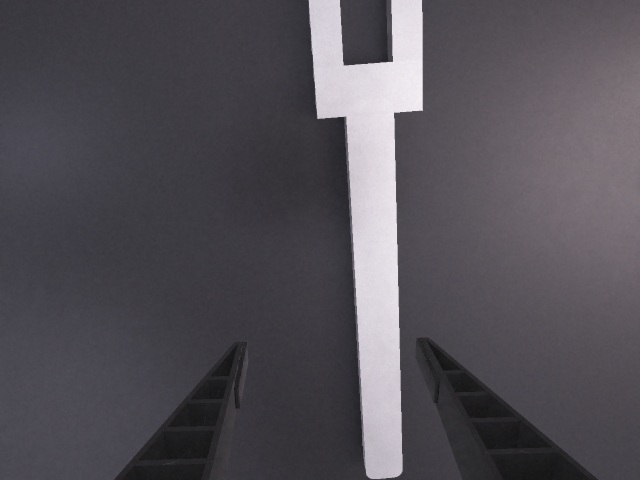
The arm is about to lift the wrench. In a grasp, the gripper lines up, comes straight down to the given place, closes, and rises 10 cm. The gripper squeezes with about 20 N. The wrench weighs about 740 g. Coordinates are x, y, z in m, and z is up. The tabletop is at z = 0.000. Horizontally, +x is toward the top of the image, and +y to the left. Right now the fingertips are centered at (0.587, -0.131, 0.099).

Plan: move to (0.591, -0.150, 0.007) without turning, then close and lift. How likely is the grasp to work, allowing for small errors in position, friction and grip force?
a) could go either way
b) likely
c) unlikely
b
